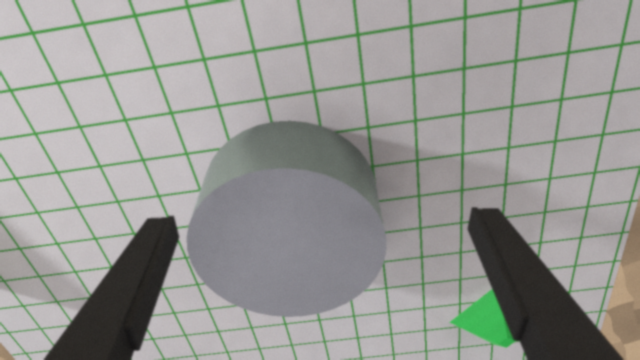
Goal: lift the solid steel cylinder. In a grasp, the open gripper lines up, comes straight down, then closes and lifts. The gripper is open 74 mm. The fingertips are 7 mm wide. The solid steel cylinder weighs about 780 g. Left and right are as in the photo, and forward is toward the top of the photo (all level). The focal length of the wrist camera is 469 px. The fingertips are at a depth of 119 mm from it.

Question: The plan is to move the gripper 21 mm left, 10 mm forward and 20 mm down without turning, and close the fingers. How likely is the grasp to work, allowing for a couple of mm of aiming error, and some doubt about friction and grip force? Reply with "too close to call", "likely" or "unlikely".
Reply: unlikely
